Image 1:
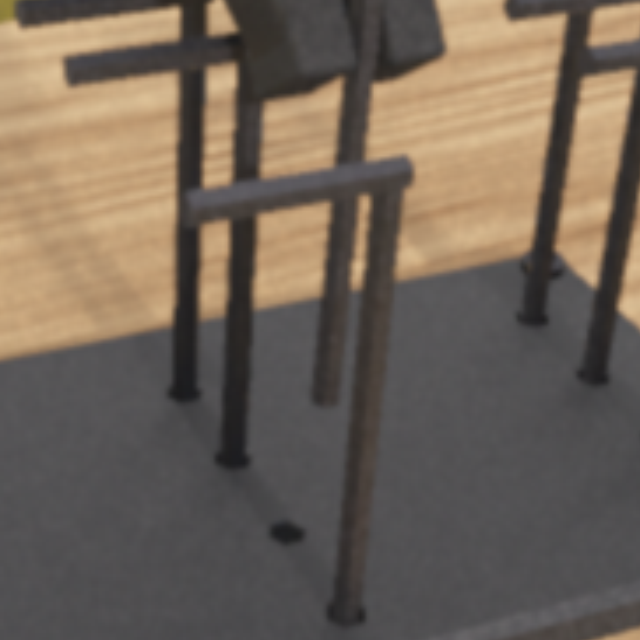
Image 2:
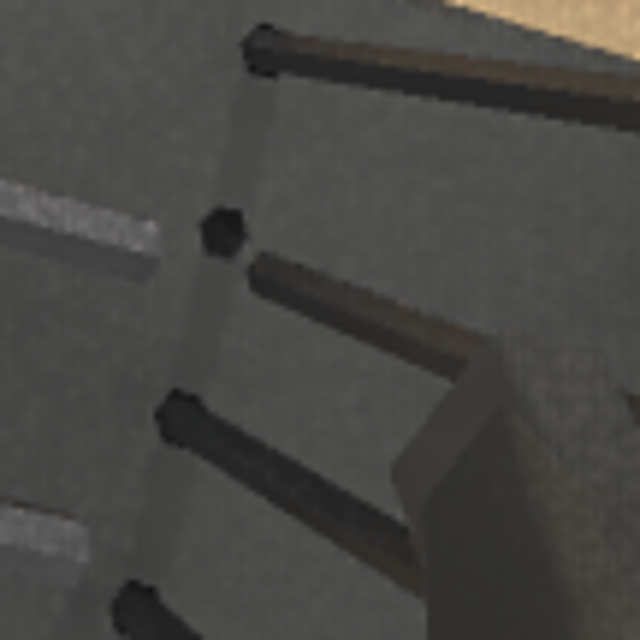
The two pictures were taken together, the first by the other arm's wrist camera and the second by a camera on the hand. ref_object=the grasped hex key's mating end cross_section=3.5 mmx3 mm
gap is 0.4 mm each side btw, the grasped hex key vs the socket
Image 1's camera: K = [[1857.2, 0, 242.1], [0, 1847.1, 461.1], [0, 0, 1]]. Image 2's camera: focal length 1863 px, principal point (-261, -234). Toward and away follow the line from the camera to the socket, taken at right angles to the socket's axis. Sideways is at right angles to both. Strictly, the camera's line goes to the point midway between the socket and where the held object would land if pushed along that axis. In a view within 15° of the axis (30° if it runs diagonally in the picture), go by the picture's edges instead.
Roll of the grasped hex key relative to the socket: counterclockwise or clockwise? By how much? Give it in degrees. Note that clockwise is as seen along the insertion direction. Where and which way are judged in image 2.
Can't tell exactly from this view: probably between 4° clockwise and 27° counterclockwise. I'd look again from closer, or from another side.
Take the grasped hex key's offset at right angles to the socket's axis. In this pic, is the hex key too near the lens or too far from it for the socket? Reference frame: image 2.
Too near
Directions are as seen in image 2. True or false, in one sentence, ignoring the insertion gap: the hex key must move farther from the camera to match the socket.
True, it must move farther from the camera.
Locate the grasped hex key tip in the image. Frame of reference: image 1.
(324, 401)
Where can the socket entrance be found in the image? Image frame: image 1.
(286, 532)
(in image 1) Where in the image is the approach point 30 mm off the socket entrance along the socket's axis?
(302, 302)
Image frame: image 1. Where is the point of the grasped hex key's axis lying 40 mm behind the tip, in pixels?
(360, 53)
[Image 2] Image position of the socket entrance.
(225, 232)
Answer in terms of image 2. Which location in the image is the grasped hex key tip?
(265, 274)
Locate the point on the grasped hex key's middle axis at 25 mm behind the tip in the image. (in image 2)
(457, 353)
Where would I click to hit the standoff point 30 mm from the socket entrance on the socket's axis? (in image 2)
(433, 308)
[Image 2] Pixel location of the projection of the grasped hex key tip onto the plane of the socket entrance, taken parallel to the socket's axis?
(172, 237)
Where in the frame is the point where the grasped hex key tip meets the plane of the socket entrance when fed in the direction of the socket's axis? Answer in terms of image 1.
(315, 516)
